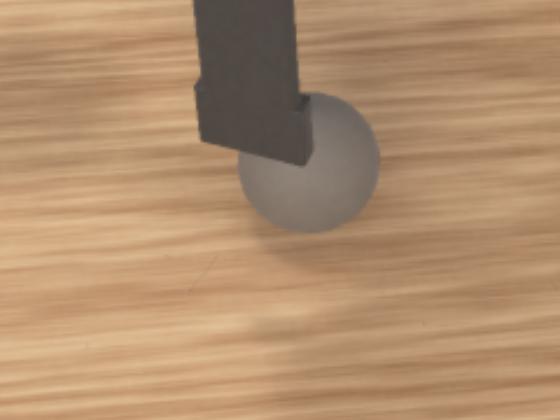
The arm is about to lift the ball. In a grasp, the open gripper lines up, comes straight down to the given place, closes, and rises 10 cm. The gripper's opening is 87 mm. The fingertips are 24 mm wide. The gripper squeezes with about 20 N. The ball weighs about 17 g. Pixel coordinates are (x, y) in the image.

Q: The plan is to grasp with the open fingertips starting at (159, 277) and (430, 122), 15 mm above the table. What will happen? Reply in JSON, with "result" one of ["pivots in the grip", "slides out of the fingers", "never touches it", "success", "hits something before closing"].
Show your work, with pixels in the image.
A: Way in: clear.
The fingers overlap it by 23 mm from their tips.
Width at the pads: 37 mm
Once gripped, the pads press on it head-on.
Weight: about 17 g
Center of mass: (309, 162), 6 mm horizontally from the middle of where it's gripped
The pads can hold that.
Answer: {"result": "success"}
